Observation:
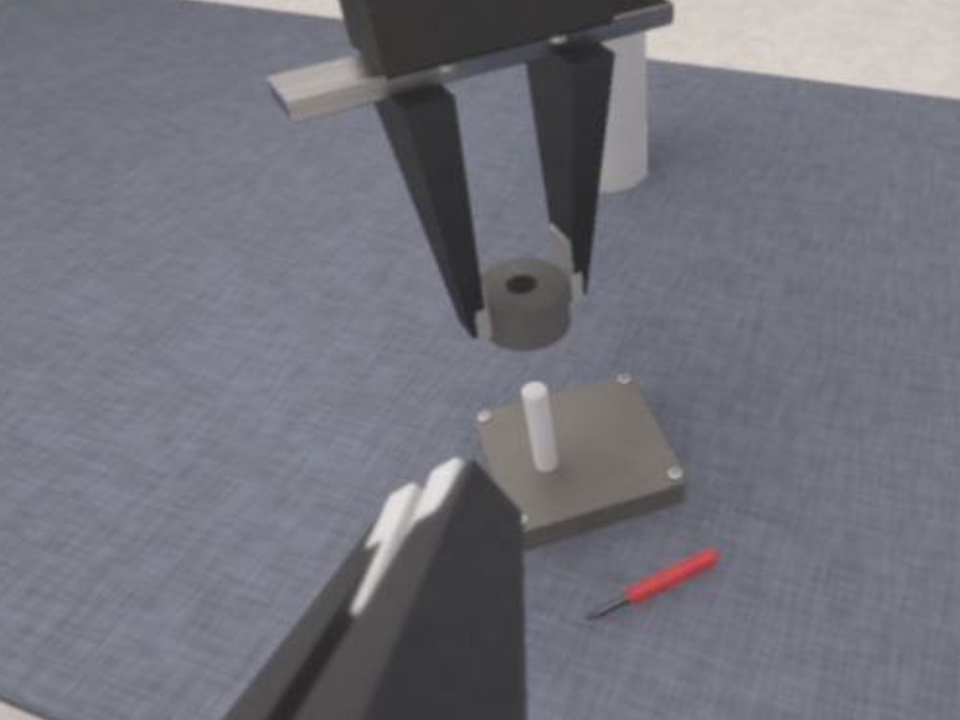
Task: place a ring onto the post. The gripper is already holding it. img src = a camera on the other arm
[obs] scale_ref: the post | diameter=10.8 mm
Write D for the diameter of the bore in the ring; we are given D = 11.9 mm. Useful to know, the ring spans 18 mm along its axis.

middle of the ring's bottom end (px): (527, 323)
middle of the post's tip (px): (534, 390)
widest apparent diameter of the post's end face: 25 px
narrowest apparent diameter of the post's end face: 17 px
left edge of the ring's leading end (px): (484, 329)
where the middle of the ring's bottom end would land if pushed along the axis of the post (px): (540, 397)
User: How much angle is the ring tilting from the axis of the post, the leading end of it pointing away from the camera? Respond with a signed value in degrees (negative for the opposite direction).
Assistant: 0
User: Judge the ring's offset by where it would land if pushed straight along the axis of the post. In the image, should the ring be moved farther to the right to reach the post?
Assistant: No
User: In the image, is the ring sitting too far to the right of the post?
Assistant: Yes
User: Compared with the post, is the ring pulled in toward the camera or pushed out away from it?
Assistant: Pulled in
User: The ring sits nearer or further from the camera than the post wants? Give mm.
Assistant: Nearer, 5 mm.
